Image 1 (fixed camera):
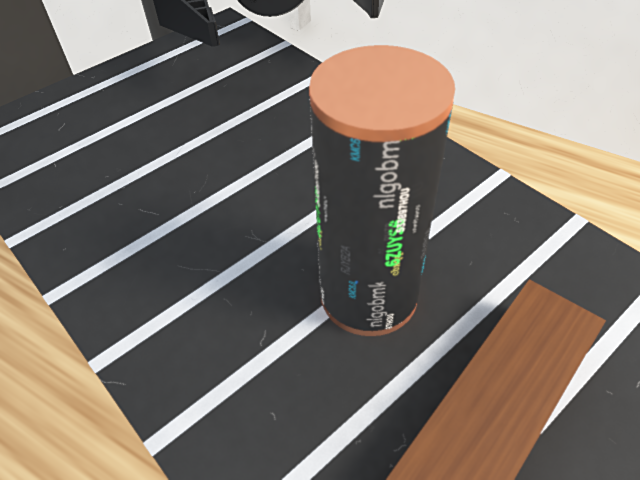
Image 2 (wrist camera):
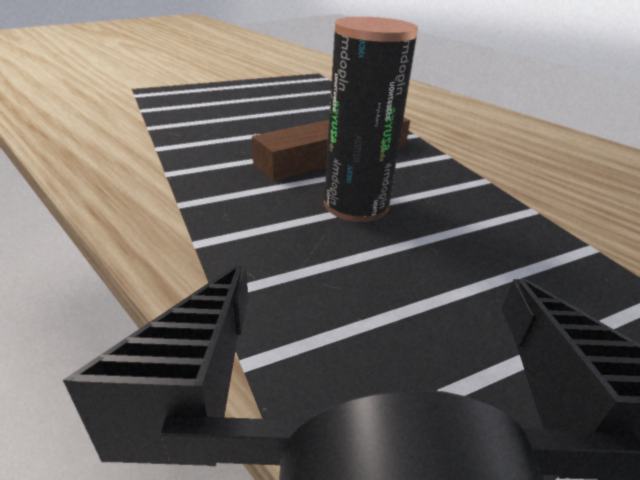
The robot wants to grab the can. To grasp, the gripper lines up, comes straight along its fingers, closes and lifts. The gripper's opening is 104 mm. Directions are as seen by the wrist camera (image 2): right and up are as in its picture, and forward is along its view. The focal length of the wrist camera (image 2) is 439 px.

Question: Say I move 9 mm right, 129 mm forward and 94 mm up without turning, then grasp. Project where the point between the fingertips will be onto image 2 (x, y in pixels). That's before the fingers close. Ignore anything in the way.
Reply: (365, 133)

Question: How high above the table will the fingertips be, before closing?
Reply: 68 mm

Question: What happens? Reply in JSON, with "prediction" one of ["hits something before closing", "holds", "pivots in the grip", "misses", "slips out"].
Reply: {"prediction": "slips out"}
